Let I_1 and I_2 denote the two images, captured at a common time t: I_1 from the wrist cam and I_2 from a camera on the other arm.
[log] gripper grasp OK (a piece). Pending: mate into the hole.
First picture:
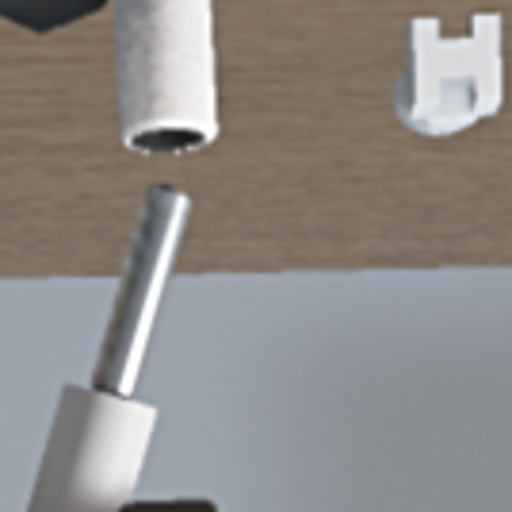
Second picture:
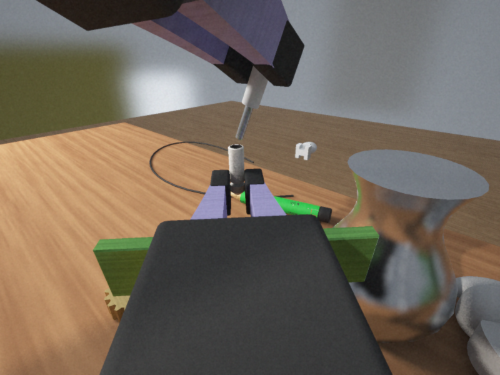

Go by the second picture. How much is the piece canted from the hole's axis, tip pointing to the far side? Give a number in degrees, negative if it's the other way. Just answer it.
8
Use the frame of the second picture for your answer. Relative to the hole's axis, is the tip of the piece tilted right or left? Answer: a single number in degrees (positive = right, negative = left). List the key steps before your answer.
Tip at (238, 138)
30 mm back along its center line: (258, 78)
If it were straight, that would be at (236, 73)
The difference has a component of 21.9 px right
At about 2.24 px/mm, that's 21.9 / 2.24 = 9.8 mm
Its rear end leans asin(9.8 / 30) = 19° that way, so its tip points left
Answer: -19
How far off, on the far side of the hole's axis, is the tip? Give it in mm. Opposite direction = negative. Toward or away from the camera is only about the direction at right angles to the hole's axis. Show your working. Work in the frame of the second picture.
The second picture: tip at (238, 138), hole at (235, 146)
The first picture: tip at (171, 188), hole at (168, 139)
Let g be the gap along the axis, d the offset away from the second picture's camera, and s the offset to the right in the second picture
s ≈ 1.6 mm
In the second picture it looks 3.8 mm out along the axis: 0.95 g + 0.31 d = 3.8
In the first picture it looks 0.0 mm across the axis (right is positive): 0.62 d - 0.78 s = 0.0
Solving: g = 3.3 mm, d = 2.0 mm
Answer: 2.0
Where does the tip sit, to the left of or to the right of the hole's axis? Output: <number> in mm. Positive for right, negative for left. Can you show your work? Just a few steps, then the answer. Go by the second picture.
Tip at (238, 138), hole at (235, 146)
Gap along the axis ≈ 3.3 mm
Pushed straight in, it lands at (239, 145)
Its miss has a component of 3.2 px right
Scale that way ≈ 1.97 px/mm
Offset = 3.2 / 1.97 = 1.6 mm
Answer: 1.6
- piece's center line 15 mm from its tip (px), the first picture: (120, 362)
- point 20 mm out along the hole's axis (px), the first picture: (180, 382)
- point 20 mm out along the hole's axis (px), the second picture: (234, 105)
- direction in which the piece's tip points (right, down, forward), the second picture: [-0.32, 0.78, 0.54]
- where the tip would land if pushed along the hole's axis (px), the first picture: (169, 149)
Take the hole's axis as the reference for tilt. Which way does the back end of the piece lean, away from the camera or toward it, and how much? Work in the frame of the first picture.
Away from the camera, 6 degrees.
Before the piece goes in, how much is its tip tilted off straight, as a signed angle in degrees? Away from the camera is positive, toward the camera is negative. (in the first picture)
-6°
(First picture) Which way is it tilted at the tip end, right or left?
right
